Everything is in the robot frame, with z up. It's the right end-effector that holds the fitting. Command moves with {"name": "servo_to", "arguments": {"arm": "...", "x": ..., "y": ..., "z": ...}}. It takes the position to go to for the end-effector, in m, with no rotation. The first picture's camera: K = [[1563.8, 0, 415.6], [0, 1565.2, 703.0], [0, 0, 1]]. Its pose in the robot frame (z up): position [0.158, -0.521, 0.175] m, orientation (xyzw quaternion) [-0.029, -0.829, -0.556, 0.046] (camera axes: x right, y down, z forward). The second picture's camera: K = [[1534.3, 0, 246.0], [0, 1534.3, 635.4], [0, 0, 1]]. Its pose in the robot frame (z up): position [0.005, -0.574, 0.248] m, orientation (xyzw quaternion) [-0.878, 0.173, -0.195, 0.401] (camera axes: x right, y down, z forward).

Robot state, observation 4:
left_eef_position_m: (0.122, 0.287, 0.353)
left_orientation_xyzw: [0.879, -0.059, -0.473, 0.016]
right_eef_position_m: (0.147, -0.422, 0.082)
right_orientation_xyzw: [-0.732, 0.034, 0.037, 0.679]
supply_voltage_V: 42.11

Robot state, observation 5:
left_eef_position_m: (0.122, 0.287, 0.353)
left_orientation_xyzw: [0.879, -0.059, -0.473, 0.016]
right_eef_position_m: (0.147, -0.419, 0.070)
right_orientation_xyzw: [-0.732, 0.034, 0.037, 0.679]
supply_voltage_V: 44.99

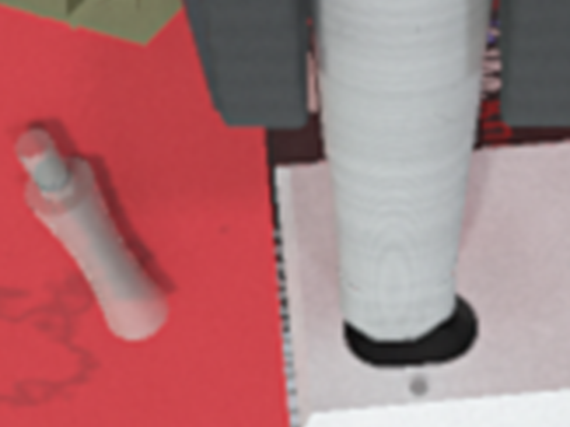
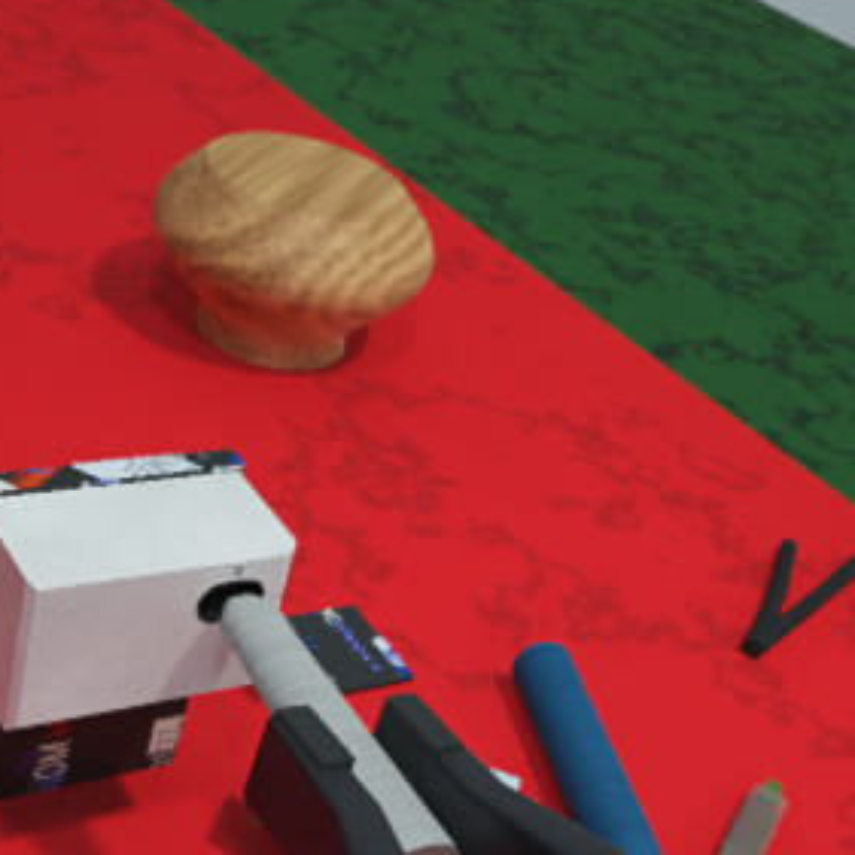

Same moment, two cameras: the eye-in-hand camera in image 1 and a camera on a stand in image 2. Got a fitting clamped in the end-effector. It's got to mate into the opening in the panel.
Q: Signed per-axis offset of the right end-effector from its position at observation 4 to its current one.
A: (0.000, 0.003, -0.012)
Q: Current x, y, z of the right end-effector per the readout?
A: (0.147, -0.419, 0.070)
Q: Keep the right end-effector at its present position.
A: {"name": "servo_to", "arguments": {"arm": "right", "x": 0.147, "y": -0.419, "z": 0.070}}
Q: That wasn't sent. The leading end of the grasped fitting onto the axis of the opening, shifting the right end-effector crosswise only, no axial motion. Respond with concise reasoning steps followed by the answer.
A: Now at (0.147, -0.419, 0.070)
Move by (-0.002, 0.000, 0.000)
x: 0.147 - 0.002 = 0.145
y: -0.419 + 0.000 = -0.419
z: 0.070 + 0.000 = 0.070
Final answer: {"name": "servo_to", "arguments": {"arm": "right", "x": 0.145, "y": -0.419, "z": 0.070}}
